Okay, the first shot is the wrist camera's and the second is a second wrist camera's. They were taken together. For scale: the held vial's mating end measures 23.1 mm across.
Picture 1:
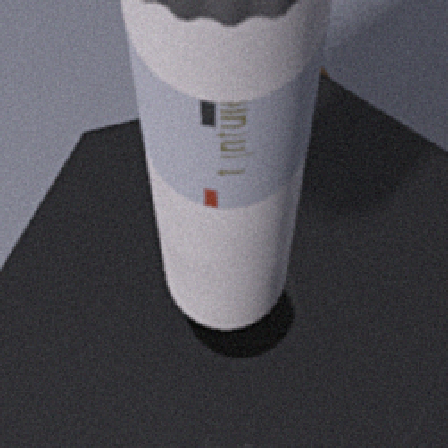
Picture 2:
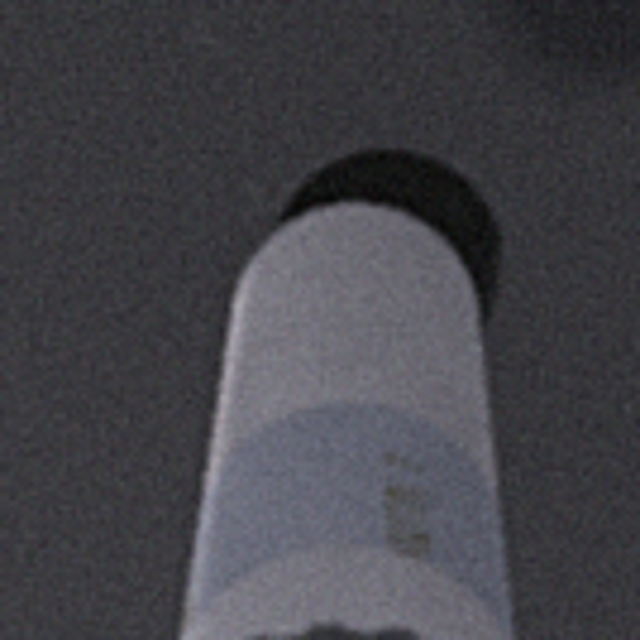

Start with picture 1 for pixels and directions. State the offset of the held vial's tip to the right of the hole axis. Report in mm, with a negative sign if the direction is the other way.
-3

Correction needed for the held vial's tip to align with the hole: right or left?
Right

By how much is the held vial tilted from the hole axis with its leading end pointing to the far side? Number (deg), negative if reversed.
0
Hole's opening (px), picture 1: [240, 301]
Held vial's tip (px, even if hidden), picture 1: [226, 269]
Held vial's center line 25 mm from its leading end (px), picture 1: [226, 215]
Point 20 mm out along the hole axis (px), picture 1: [242, 267]
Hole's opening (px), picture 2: [387, 265]
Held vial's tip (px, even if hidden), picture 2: [355, 321]
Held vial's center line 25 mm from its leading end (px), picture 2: [353, 411]
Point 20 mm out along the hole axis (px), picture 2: [387, 328]
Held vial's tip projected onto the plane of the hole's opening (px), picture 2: [357, 265]
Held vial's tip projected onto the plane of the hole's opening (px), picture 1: [226, 301]

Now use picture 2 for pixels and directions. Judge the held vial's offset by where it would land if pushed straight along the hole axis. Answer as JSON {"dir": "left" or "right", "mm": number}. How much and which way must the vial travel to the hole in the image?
{"dir": "right", "mm": 3}
